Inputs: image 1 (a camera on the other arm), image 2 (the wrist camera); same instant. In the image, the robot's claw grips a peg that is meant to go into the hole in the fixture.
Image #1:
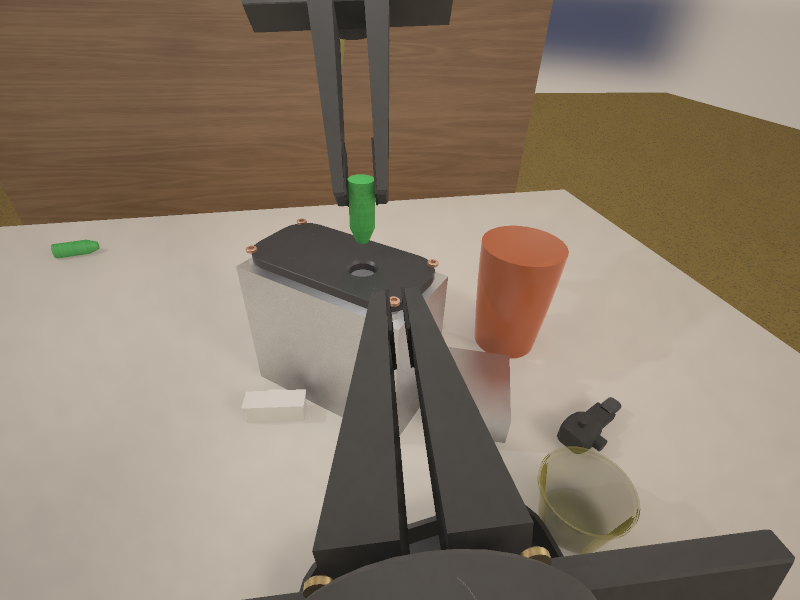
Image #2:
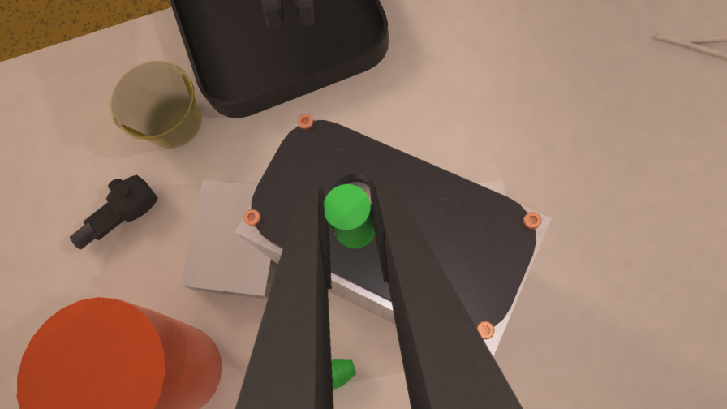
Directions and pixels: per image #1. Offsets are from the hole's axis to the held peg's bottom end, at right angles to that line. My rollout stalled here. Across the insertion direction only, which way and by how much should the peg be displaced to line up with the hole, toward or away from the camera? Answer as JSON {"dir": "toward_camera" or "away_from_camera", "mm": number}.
{"dir": "toward_camera", "mm": 18}

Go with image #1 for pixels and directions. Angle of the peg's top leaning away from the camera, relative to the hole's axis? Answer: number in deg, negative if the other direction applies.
0
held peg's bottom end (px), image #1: (362, 240)
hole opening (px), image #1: (362, 267)
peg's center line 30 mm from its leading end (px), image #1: (361, 194)
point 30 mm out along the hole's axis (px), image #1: (361, 221)
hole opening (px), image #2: (354, 195)
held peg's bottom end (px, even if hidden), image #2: (357, 234)
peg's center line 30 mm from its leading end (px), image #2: (349, 214)
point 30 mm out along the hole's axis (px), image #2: (346, 171)
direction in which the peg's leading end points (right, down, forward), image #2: [0.08, 0.27, 0.96]
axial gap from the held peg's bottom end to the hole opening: 8 mm
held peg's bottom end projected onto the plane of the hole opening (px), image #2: (359, 238)
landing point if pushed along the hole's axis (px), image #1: (362, 252)
